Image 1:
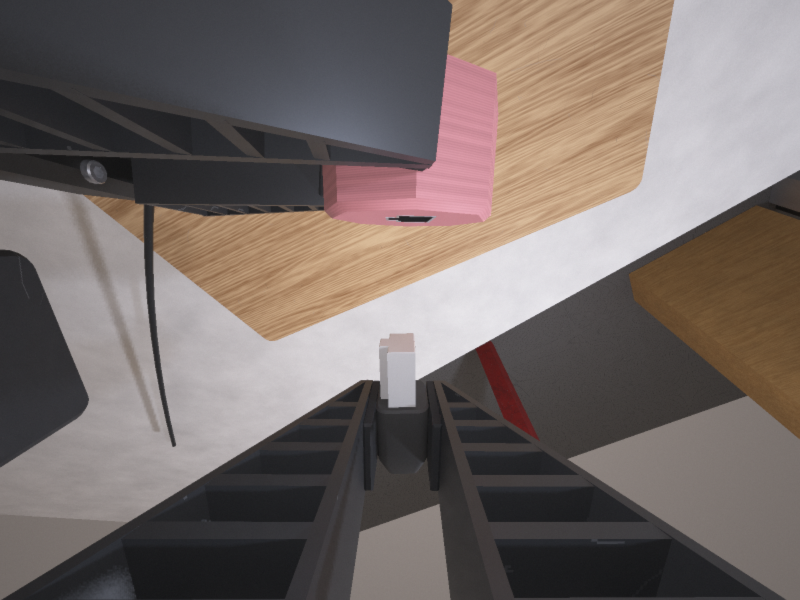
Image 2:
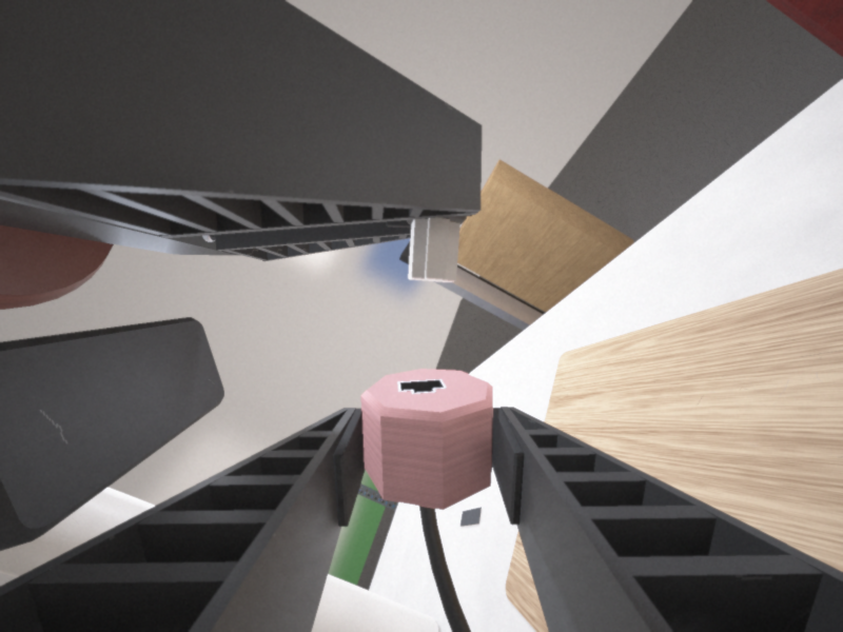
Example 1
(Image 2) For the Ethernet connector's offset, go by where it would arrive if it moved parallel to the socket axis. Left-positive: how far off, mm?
-3 mm
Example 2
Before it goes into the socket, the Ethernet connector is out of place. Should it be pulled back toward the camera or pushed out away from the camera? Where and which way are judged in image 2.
Pushed out
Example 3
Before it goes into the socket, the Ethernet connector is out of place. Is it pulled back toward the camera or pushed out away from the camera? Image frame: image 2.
Pulled back
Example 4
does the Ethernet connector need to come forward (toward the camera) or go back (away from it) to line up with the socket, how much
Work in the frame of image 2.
back, 2 mm
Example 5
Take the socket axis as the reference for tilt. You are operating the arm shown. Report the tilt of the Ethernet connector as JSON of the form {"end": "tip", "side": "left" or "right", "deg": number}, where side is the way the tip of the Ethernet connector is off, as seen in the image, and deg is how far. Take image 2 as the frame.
{"end": "tip", "side": "left", "deg": 5}
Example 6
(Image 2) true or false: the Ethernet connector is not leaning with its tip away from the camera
true
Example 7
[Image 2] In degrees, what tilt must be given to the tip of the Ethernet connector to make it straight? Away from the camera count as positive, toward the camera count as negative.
+2°
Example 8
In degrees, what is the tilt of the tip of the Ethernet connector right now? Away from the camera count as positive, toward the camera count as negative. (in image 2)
-2°
